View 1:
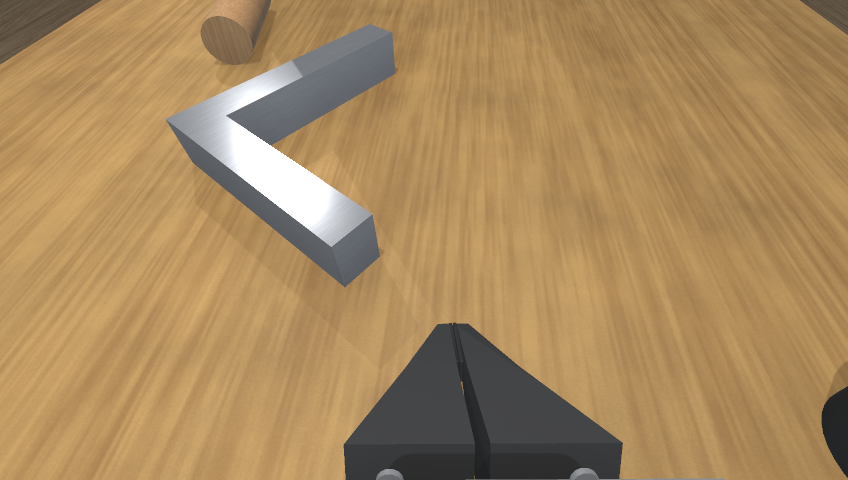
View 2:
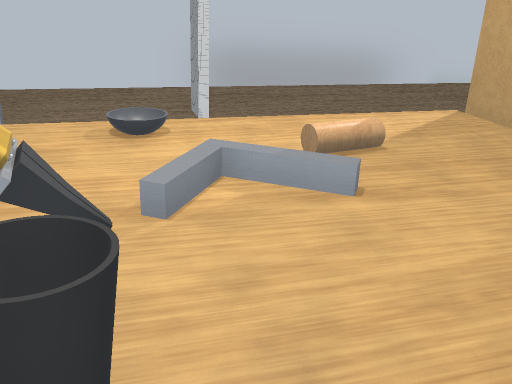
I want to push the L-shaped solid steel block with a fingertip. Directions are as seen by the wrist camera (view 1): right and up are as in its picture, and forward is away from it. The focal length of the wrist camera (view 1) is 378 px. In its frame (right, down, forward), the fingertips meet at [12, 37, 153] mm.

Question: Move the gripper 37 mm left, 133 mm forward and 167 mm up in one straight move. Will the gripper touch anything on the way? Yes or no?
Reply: No

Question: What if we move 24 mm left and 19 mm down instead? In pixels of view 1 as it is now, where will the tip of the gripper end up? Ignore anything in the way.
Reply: [394, 378]

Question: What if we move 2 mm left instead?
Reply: [447, 331]

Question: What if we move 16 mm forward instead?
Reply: [449, 322]

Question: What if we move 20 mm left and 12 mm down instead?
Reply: [403, 360]
